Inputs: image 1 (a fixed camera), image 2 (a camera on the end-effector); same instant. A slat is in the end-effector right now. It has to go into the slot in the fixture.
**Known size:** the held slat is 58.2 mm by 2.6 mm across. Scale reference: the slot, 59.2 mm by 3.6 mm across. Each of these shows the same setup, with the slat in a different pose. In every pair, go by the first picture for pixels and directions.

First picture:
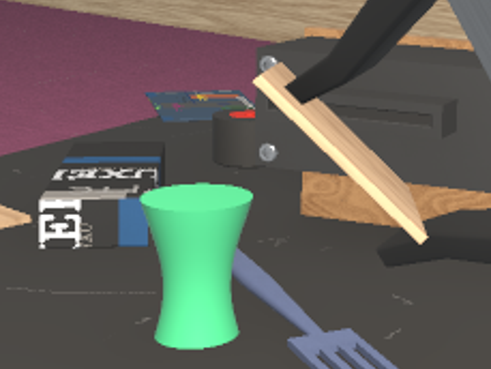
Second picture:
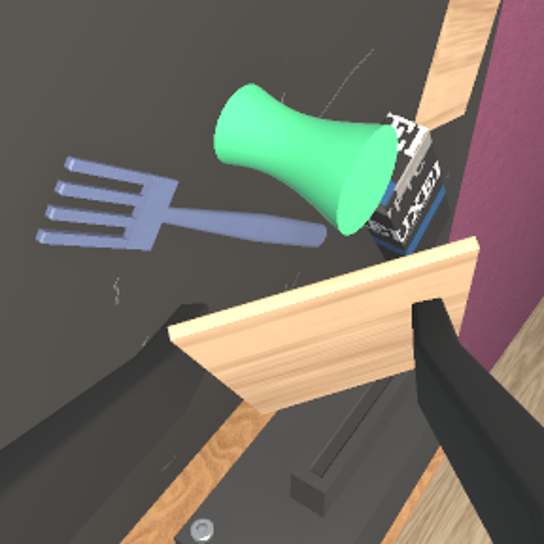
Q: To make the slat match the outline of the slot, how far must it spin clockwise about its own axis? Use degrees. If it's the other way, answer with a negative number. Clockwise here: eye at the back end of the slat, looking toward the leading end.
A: -42.6
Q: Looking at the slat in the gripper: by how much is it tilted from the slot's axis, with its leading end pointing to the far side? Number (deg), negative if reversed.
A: +25.9
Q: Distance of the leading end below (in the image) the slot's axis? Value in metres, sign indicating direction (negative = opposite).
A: +0.0043
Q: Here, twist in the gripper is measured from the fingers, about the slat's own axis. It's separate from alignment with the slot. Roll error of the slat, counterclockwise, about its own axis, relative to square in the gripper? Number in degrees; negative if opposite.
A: +14.6
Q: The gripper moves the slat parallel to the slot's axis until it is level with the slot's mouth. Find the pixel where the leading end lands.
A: [352, 124]

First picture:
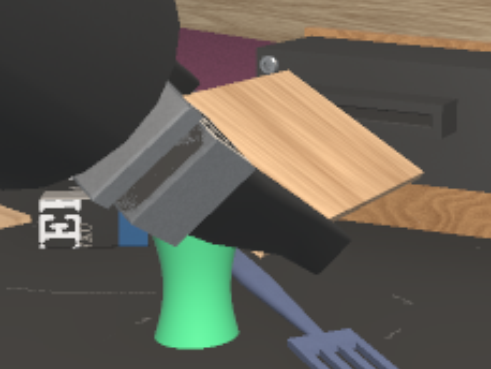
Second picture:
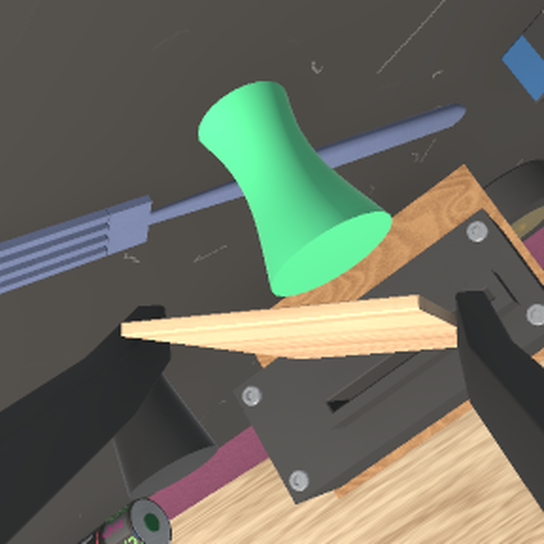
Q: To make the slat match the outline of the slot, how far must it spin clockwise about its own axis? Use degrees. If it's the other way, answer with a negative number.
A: -29.8
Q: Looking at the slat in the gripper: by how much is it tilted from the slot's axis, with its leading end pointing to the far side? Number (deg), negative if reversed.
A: -2.5
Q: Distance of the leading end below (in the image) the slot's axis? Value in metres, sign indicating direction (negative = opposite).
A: +0.0042
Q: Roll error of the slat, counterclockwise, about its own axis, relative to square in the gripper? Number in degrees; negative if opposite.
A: +1.0
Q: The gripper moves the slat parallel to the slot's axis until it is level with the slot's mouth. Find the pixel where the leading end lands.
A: [355, 122]
